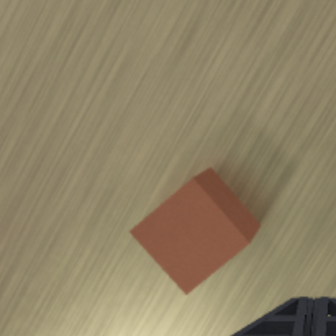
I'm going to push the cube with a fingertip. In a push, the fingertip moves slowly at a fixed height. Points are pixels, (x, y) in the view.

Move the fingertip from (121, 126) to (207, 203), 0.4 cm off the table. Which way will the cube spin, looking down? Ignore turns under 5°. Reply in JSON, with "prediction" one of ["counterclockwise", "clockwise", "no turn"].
{"prediction": "clockwise"}
